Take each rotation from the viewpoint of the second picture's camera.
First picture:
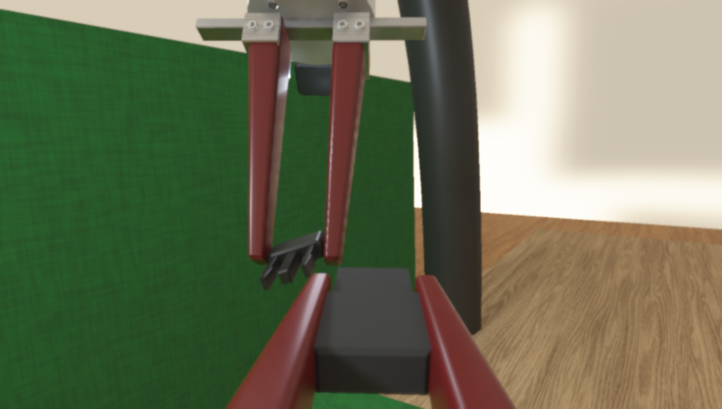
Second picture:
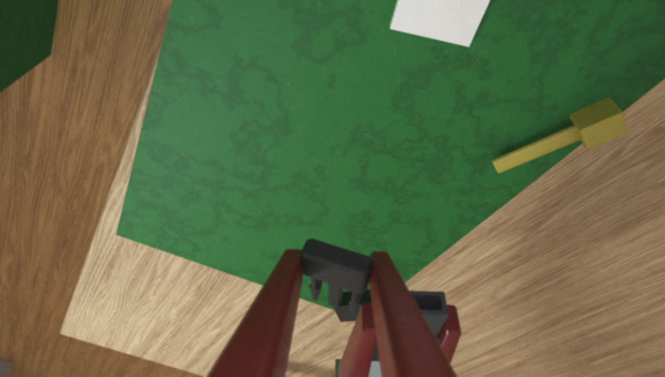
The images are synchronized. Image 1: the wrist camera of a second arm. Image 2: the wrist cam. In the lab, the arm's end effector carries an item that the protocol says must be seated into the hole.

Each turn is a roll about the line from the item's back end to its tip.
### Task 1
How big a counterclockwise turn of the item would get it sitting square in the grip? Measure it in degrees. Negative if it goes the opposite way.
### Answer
19

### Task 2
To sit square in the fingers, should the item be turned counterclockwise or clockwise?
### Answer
Counterclockwise
